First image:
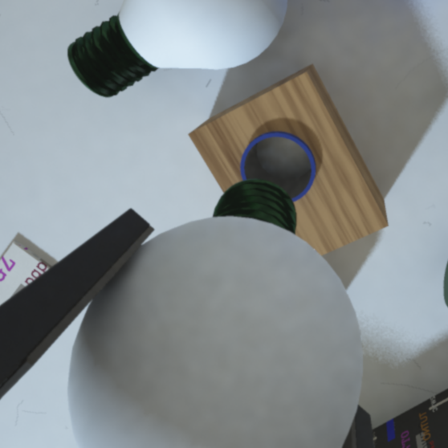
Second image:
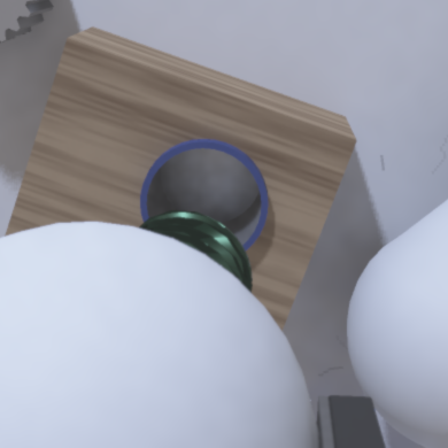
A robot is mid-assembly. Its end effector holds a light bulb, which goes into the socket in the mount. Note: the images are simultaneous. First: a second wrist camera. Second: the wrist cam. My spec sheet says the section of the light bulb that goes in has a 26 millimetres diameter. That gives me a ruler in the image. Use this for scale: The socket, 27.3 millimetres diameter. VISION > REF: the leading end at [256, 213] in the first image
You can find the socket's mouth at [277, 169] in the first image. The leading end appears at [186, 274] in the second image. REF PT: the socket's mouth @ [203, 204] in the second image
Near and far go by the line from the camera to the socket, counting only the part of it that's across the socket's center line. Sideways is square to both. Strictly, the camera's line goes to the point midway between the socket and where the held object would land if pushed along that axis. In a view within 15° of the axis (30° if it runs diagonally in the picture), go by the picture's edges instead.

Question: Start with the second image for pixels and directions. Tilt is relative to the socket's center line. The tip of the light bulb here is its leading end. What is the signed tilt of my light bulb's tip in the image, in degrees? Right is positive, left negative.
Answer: 7°

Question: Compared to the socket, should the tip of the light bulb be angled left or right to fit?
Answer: Left.
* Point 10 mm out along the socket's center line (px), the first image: [273, 178]
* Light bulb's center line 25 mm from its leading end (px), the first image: [246, 259]
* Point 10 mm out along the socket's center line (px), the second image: [200, 217]
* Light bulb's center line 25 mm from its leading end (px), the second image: [153, 334]
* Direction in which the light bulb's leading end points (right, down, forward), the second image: [0.14, -0.17, 0.97]
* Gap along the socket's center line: 43.1 mm
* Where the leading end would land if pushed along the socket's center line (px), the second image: [203, 204]
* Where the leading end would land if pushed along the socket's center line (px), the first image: [277, 169]
